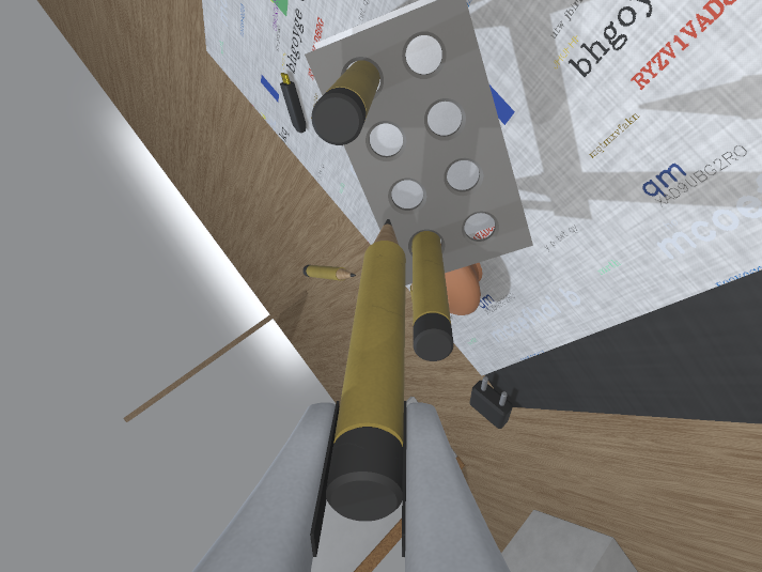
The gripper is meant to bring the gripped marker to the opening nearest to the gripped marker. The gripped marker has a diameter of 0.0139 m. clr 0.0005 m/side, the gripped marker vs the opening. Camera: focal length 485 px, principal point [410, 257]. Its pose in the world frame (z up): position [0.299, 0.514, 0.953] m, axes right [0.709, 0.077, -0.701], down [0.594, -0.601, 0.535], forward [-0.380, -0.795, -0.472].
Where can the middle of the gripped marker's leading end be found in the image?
[388, 220]
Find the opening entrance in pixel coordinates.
[407, 196]
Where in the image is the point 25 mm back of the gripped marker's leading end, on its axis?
[385, 252]
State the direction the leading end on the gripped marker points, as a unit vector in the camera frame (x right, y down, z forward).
[0.00, -0.50, 0.87]
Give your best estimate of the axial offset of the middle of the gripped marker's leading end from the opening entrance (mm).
37.4 mm
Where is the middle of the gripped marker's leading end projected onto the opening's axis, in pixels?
[406, 230]
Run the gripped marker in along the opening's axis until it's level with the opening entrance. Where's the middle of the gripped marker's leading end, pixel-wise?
[391, 188]
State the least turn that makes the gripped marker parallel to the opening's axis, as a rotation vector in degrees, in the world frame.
[-2, 0, 2]
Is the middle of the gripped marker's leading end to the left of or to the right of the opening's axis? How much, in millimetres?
left, 7.4 mm
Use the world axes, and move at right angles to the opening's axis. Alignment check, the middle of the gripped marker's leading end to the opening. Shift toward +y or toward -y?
-y
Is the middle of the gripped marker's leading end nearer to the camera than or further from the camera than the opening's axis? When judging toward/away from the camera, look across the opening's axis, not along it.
nearer
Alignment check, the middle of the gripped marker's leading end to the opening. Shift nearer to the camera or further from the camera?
further
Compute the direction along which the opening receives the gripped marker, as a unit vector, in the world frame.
[-0.61, -0.43, -0.67]
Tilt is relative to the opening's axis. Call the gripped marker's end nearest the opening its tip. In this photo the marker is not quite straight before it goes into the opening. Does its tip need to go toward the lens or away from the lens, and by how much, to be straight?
Away from the lens, 2.3°
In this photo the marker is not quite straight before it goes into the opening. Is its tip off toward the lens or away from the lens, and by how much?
Toward the lens, 2.3°
